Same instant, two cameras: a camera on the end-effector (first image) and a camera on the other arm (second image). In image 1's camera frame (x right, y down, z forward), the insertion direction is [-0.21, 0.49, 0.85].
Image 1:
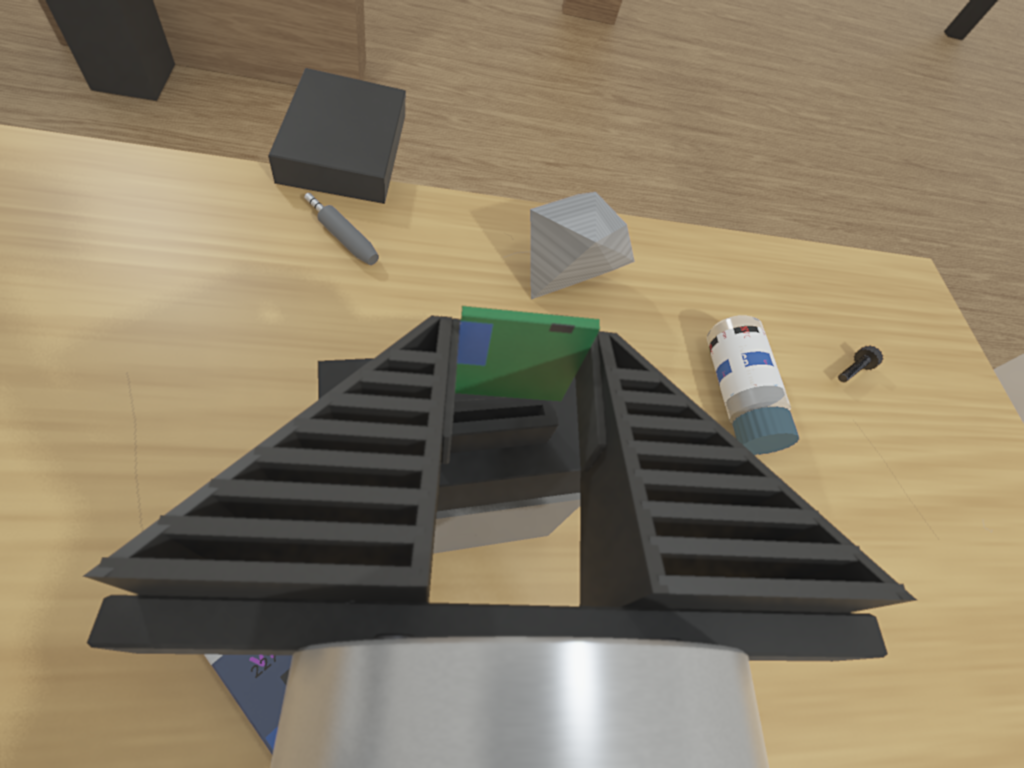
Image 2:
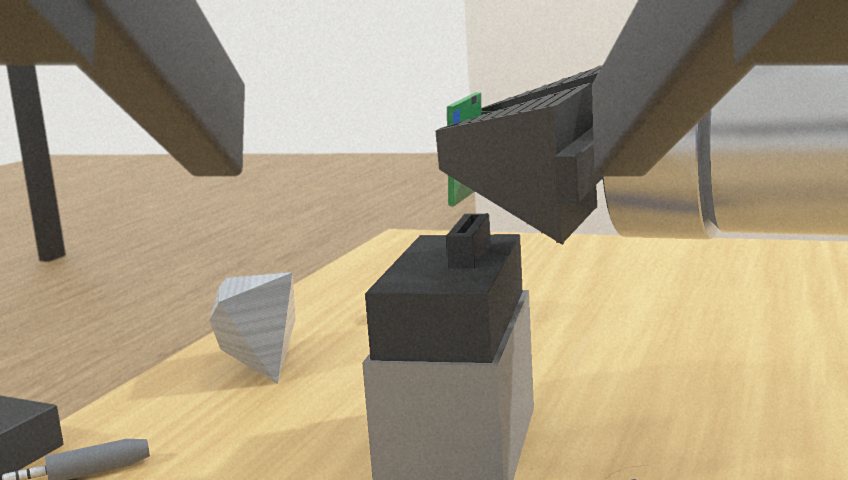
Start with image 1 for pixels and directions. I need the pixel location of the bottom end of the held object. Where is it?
(508, 393)
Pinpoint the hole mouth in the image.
(494, 414)
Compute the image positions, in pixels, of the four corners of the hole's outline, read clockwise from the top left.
(441, 412), (542, 404), (545, 415), (443, 424)
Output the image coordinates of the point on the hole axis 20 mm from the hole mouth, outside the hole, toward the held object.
(511, 371)
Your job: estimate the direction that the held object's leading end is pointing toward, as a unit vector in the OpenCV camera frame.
[-0.15, 0.43, 0.89]
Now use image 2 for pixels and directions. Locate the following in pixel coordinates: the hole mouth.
(468, 223)
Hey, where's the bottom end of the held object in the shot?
(465, 196)
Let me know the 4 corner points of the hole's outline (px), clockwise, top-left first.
(470, 215), (479, 215), (465, 232), (456, 232)
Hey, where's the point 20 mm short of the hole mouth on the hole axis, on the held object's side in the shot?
(464, 163)
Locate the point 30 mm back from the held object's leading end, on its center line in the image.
(464, 105)
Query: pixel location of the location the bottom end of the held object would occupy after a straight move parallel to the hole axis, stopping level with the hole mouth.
(467, 222)
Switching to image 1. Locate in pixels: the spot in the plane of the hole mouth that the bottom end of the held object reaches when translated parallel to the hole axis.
(501, 410)
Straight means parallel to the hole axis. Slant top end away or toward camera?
away
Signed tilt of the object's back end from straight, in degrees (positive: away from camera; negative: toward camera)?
-5.2°
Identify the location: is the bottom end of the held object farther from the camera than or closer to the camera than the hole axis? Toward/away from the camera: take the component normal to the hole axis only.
farther
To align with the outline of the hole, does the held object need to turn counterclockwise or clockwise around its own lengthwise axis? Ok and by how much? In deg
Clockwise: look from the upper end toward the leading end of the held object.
counterclockwise, 11.4 deg
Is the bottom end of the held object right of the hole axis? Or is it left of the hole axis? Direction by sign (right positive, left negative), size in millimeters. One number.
1.2
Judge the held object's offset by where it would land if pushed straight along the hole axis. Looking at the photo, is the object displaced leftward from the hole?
No
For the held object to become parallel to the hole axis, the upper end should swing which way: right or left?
right
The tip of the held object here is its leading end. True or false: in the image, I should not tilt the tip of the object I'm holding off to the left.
False
